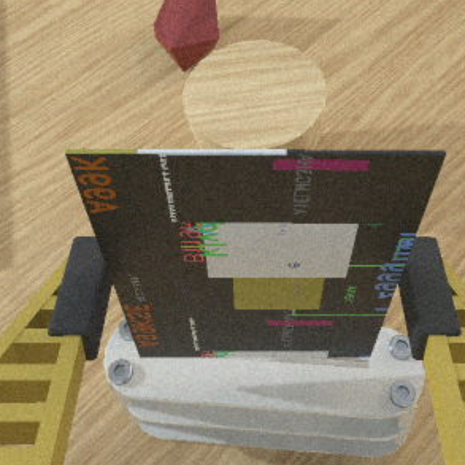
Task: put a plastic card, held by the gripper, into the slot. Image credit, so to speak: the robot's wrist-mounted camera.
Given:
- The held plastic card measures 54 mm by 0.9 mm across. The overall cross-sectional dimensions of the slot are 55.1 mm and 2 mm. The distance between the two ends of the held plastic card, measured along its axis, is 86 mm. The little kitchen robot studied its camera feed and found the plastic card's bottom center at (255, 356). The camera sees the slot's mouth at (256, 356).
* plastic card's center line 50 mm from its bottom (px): (255, 262)
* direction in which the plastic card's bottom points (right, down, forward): [-0.02, 0.62, 0.78]
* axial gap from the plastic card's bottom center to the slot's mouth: 9 mm
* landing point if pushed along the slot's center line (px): (257, 368)

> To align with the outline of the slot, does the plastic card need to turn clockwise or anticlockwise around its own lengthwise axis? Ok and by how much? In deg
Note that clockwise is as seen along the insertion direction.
clockwise, 6°

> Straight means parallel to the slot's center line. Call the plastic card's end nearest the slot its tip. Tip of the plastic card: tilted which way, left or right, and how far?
4° to the left

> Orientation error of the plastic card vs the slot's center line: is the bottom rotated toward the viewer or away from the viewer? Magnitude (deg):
away, 2°

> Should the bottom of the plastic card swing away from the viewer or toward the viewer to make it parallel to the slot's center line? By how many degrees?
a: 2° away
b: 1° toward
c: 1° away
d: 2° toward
d

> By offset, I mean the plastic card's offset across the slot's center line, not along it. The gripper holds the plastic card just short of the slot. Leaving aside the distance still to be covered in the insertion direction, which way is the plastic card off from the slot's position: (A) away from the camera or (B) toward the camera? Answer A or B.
B
